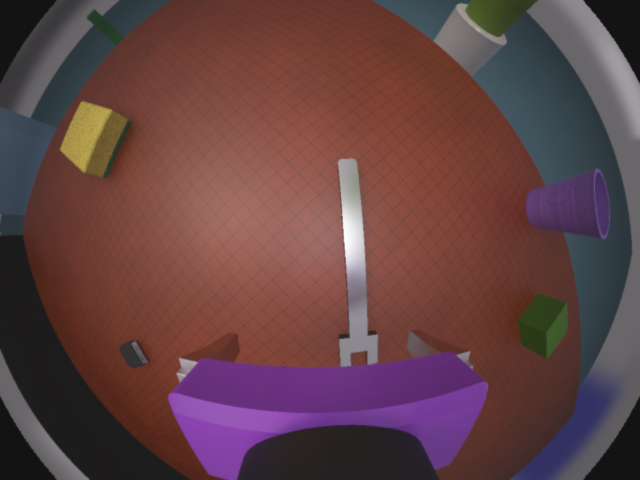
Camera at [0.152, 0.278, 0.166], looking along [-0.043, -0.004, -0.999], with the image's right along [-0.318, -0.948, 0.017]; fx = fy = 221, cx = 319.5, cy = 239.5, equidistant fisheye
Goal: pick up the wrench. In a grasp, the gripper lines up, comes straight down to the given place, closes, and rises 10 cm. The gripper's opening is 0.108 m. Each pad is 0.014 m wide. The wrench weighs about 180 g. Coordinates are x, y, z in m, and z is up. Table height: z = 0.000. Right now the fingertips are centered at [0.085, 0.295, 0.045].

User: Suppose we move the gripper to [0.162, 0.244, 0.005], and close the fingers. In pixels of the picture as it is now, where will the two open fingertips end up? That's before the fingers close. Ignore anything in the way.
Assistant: [281, 203] and [420, 205]

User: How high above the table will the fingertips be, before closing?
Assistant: 0.005 m

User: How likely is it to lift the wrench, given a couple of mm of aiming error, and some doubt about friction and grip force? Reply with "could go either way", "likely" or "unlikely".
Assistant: likely

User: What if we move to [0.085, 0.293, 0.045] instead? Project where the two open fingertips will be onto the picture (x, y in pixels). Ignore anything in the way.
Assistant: [241, 342] and [411, 338]

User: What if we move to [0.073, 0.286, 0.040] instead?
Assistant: [259, 351] and [419, 344]
